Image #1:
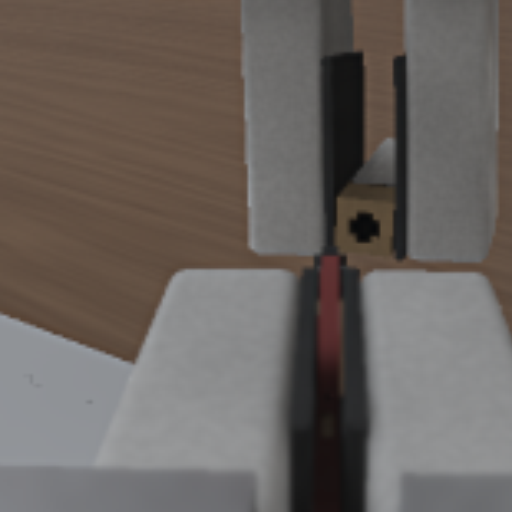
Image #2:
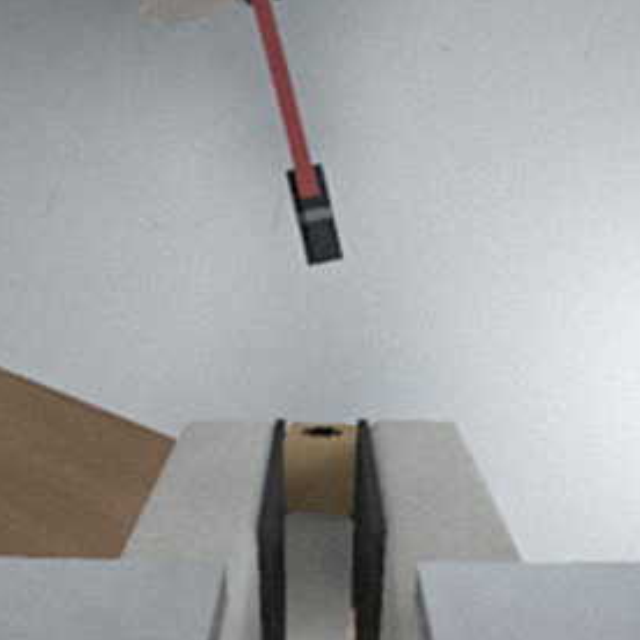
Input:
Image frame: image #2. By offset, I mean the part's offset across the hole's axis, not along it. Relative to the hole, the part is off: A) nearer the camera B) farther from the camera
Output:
A

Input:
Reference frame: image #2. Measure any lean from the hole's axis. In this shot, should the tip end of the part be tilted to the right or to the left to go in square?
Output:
It should be tilted to the left.

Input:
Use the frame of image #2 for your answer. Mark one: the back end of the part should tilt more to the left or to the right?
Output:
right

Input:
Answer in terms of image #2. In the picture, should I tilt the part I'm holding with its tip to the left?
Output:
Yes
